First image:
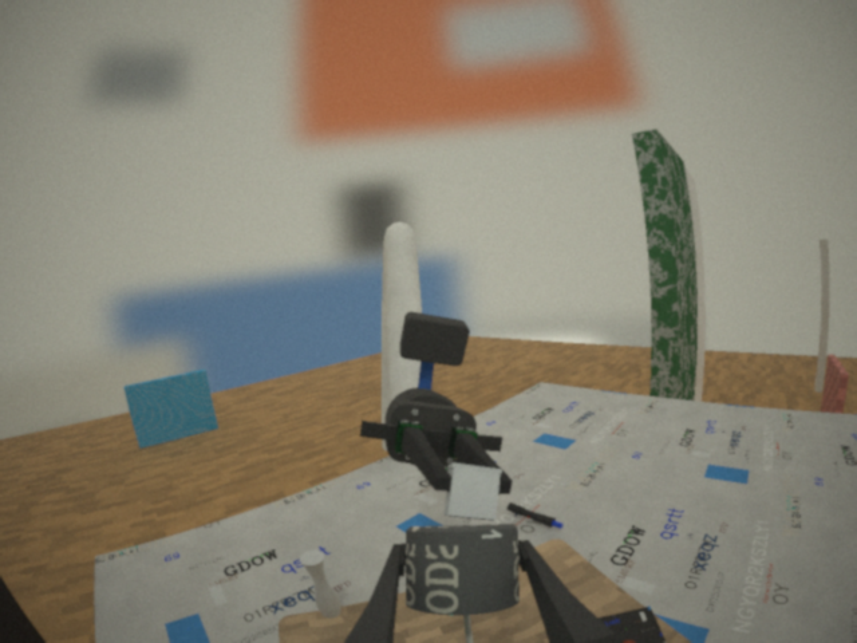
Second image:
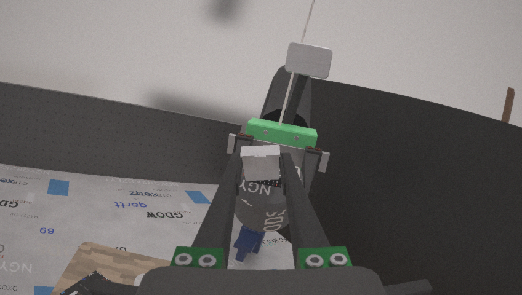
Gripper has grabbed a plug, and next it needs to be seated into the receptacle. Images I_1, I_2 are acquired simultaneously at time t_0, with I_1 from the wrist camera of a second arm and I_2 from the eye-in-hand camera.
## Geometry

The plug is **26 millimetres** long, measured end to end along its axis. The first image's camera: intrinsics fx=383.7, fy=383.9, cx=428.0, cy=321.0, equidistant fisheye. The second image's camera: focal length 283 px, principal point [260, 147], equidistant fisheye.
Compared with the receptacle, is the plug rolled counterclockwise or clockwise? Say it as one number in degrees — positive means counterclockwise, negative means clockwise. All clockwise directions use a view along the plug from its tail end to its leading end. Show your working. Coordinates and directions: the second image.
Across its leading end, its midline runs from [245, 176] to [279, 175]
Matched to the receptacle, that would run from [246, 173] to [279, 177]
So it's rolled about 12° counterclockwise
Answer: 12
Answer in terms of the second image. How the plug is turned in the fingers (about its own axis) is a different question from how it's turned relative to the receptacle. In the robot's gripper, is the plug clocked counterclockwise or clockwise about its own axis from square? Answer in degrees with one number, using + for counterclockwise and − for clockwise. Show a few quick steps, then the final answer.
Across its leading end, its midline runs from [245, 176] to [279, 175]
Square in the fingers, that would run from [245, 176] to [279, 175]
So it's rolled about 0°
Answer: 0
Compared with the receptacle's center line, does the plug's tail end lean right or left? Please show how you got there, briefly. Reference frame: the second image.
Leading end at [262, 175]
20 mm back along its center line: [260, 156]
If it were straight, that would be at [264, 157]
The difference has a component of 4.0 px left
At about 1.51 px/mm, that's 4.0 / 1.51 = 2.6 mm
Its tail end leans asin(2.6 / 20) = 7° that way, so its leading end points right
Answer: Left
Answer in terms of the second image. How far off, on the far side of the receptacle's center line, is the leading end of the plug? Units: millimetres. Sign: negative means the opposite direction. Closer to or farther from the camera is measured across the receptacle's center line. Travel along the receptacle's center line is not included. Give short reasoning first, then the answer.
The second image: leading end at [262, 175], receptacle at [264, 179]
The first image: leading end at [469, 518], receptacle at [465, 525]
Let g be the gap along the axis, d the offset away from the second image's camera, and s the offset to the right in the second image
s ≈ -2.1 mm
In the second image it looks 2.5 mm out along the axis: 0.62 g + 0.79 d + 0.01 s = 2.5
In the first image it looks 3.9 mm out along the axis: 1.0 g - 0.02 d = 3.9
Solving: g = 3.9 mm, d = 0.1 mm
Answer: 0.1
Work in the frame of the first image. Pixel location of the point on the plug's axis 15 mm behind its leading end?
[472, 488]
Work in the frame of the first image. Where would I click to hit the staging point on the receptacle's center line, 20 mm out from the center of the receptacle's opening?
[464, 486]
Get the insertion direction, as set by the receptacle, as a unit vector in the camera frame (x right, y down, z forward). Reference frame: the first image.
[0.00, 0.87, -0.50]
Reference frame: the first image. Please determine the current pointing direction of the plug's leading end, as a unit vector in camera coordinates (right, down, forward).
[-0.13, 0.85, -0.50]
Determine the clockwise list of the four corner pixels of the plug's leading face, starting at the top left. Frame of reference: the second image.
[246, 172], [279, 170], [279, 179], [245, 181]
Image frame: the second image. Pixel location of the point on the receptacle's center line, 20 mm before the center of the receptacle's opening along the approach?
[267, 161]
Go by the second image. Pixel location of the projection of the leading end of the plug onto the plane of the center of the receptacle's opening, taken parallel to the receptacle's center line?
[262, 179]
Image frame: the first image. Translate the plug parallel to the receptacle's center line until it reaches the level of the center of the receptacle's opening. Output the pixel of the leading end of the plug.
[469, 525]
